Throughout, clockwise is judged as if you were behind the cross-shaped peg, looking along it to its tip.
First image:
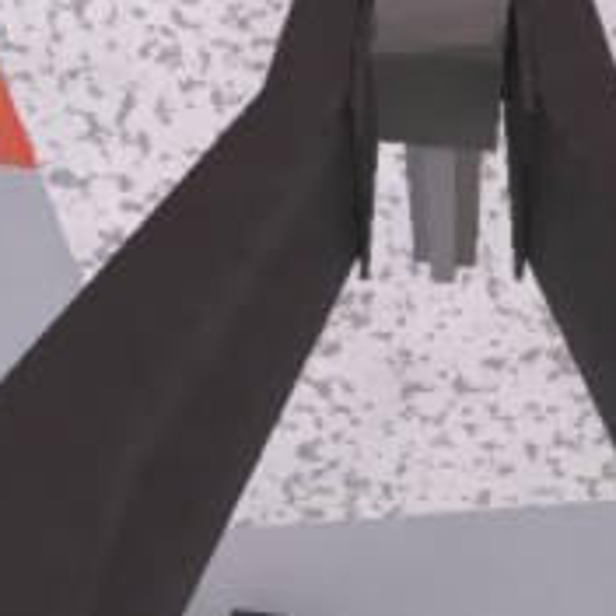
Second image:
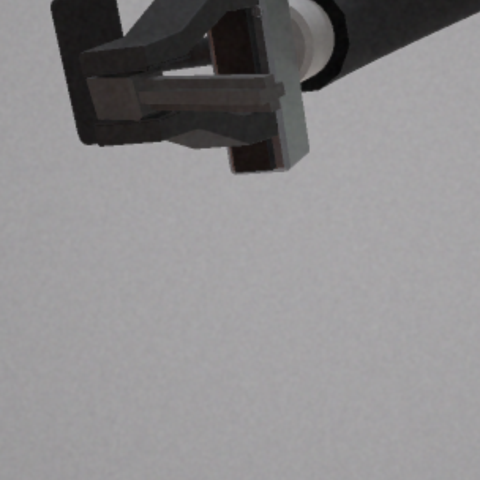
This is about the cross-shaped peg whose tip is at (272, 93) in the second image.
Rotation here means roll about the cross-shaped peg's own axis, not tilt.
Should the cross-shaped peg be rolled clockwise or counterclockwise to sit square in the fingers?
Counterclockwise
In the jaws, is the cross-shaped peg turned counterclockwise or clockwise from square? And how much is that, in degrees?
Clockwise, 6°
